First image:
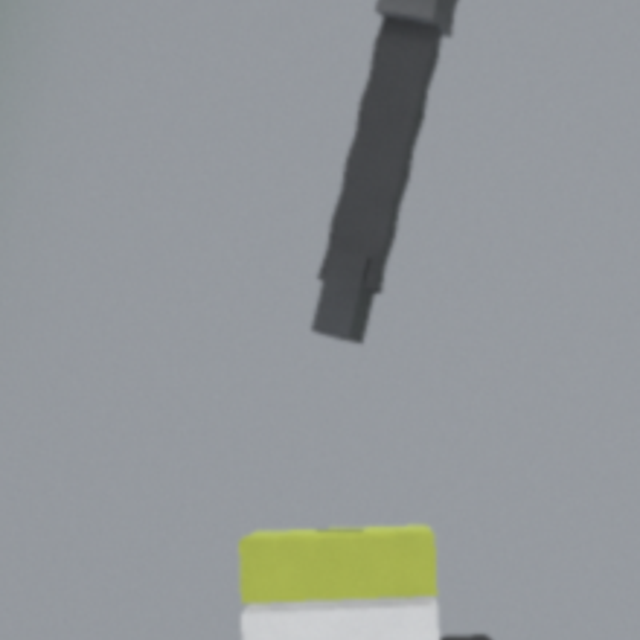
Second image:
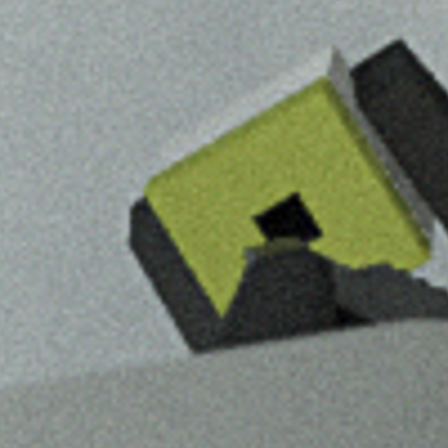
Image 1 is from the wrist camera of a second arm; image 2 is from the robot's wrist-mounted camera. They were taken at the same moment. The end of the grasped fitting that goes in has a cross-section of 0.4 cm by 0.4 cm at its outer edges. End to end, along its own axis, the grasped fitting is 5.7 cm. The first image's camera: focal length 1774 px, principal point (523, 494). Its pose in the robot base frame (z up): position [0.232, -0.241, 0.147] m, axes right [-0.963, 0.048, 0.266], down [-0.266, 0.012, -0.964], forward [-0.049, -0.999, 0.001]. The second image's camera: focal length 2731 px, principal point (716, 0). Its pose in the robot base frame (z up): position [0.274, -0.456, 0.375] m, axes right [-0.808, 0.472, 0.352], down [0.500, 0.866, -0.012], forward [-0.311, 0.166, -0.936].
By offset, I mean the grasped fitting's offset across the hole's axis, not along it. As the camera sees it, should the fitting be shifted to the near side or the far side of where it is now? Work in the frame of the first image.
the near side

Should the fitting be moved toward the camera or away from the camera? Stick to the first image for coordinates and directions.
toward the camera

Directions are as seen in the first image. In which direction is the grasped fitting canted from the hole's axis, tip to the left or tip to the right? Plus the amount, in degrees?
Left, 16°

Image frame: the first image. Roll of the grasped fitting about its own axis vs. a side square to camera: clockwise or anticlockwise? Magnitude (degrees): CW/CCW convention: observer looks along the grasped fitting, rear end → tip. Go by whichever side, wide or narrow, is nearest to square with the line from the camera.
Can't tell exactly from this view: probably between 33° clockwise and 1° anticlockwise. I'd look again from closer, or from another side.

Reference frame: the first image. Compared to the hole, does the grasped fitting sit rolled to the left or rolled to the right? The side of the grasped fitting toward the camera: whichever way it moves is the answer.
Left
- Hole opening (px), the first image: (339, 530)
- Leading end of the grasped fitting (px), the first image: (336, 337)
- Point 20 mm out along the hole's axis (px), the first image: (332, 328)
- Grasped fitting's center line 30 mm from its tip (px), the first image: (408, 43)
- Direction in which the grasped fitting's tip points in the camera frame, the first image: [-0.24, 0.97, 0.00]
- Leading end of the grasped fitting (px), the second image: (271, 266)
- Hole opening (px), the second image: (288, 226)
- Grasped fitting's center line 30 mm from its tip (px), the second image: (346, 308)
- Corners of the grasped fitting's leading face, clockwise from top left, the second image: (242, 247), (291, 236), (300, 285), (252, 296)
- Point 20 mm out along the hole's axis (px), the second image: (272, 281)
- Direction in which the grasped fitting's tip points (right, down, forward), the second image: [-0.33, -0.01, 0.94]
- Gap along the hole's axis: 19 mm
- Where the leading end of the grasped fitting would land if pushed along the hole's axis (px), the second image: (286, 215)
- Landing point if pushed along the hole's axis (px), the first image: (343, 530)

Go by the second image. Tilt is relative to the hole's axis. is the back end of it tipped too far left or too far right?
right

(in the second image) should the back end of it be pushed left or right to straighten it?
left
